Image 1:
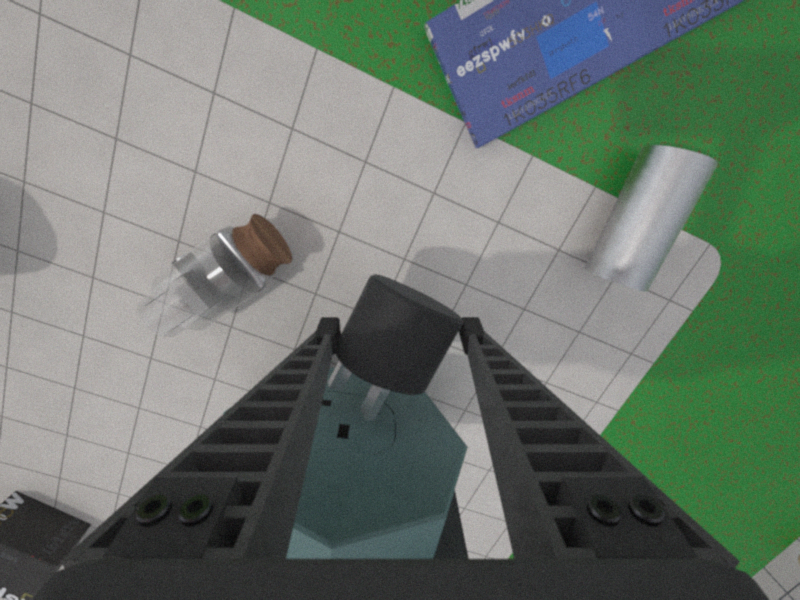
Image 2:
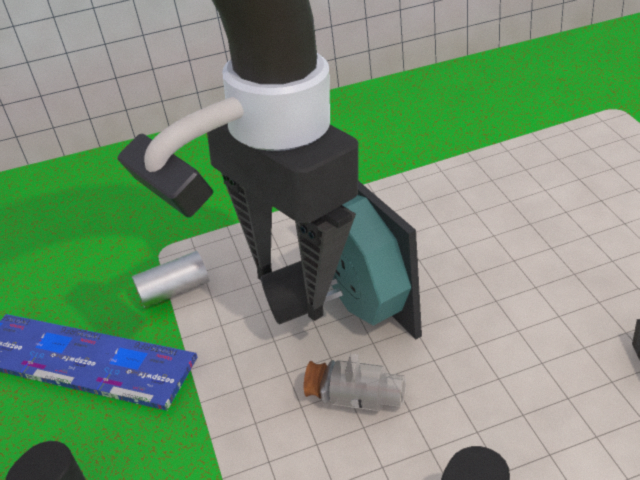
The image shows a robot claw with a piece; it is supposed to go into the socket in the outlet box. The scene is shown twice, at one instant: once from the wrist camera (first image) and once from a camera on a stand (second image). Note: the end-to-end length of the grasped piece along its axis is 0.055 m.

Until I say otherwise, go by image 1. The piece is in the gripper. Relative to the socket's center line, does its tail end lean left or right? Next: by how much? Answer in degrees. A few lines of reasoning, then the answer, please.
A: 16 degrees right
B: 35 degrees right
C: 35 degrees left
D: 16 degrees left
Tip at [361, 405]
50 mm back along its center line: [413, 305]
If it were straight, that would be at [381, 300]
The difference has a component of 33.7 px right
At about 2.45 px/mm, that's 33.7 / 2.45 = 13.8 mm
Its tail end leans asin(13.8 / 50) = 16° that way, so its tip points left
So: A
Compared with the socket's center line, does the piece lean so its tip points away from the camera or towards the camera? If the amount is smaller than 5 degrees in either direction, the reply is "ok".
towards
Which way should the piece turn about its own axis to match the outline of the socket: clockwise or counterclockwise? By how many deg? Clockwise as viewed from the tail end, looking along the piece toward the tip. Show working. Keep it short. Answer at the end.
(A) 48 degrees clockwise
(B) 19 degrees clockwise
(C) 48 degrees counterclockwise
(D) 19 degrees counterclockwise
Across its tip, its midline runs from [332, 398] to [388, 411]
Matched to the socket, that would run from [331, 392] to [390, 417]
So it's rolled about 19° counterclockwise
So: B
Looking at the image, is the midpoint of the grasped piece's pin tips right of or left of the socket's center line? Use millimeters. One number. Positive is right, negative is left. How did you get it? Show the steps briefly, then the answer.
Tip at [361, 405], socket at [345, 419]
Gap along the axis ≈ 5.0 mm
Pushed straight in, it lands at [359, 414]
Its miss has a component of 12.9 px right
Scale that way ≈ 2.29 px/mm
Offset = 12.9 / 2.29 = 5.6 mm
So: 5.6
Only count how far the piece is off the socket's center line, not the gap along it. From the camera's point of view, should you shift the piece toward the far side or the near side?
The near side
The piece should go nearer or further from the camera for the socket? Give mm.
Nearer, 4.8 mm.
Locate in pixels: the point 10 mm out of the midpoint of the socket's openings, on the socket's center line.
[348, 400]
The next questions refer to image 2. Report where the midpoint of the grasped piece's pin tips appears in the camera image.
[335, 274]
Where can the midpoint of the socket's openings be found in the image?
[344, 271]
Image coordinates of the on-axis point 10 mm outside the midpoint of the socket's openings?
[332, 277]
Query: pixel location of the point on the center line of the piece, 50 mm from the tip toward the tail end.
[274, 298]
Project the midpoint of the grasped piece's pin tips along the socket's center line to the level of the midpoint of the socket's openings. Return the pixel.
[340, 272]
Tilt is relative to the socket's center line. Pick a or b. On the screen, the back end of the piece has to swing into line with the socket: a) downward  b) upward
a
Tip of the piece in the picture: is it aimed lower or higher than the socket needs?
lower
